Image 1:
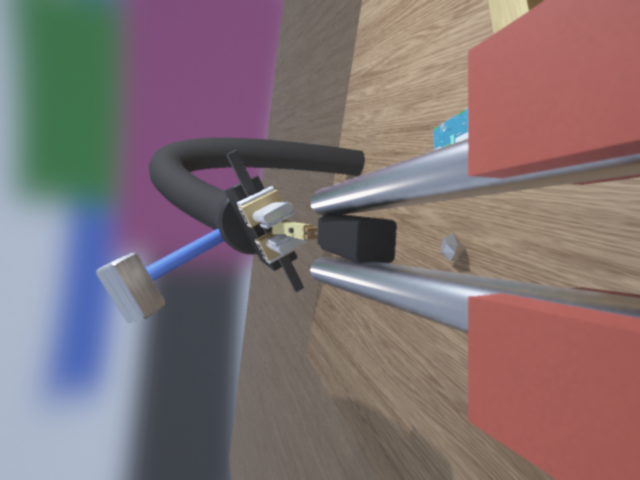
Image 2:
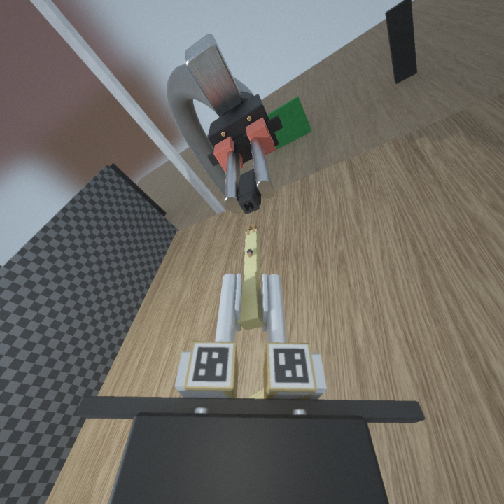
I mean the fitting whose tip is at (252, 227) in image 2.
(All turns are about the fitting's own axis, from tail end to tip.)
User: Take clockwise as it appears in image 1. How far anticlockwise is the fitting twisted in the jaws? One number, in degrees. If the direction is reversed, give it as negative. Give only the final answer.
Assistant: -26

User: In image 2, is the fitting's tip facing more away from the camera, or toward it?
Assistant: away

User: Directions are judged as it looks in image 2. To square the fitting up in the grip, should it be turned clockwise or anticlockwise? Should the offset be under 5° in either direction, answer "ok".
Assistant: clockwise

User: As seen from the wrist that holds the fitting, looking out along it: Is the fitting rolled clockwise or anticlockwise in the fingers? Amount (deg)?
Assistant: anticlockwise, 26°
